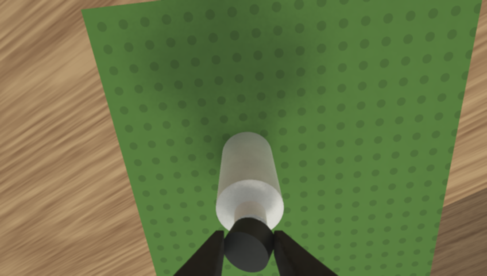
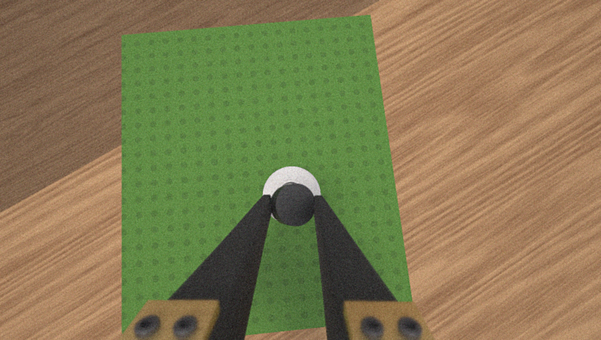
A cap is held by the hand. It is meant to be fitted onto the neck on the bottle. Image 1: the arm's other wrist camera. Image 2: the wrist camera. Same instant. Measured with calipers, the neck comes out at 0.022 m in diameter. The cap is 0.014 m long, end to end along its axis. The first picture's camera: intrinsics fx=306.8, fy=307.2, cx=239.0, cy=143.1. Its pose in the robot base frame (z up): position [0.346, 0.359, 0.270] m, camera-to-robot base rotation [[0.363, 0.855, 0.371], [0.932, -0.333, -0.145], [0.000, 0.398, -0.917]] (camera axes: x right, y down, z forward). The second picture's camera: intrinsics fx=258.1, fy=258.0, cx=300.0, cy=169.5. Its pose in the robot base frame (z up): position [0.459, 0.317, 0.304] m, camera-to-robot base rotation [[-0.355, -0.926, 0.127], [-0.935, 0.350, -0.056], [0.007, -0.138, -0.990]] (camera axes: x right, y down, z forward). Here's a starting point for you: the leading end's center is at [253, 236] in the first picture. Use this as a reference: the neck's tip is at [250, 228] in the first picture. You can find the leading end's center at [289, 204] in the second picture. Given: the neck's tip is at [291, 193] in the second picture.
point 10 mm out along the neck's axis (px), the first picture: [251, 239]
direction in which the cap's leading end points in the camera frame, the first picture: [0.37, -0.37, 0.85]
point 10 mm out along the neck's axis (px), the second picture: [290, 193]
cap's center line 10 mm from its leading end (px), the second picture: [294, 204]
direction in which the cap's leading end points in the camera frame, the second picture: [-0.38, 0.12, 0.92]
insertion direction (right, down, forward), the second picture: [-0.01, 0.14, 0.99]
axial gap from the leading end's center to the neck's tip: 17 mm
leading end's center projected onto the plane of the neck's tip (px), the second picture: [289, 204]
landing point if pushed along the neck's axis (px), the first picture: [252, 218]

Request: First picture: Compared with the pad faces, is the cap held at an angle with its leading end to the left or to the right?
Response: right

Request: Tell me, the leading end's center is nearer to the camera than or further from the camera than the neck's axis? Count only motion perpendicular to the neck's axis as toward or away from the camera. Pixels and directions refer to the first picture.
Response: nearer

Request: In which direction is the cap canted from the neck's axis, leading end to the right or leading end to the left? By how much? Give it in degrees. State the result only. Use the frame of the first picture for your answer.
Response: 22 degrees right

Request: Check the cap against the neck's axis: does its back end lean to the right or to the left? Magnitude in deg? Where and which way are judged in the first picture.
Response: 22 degrees left
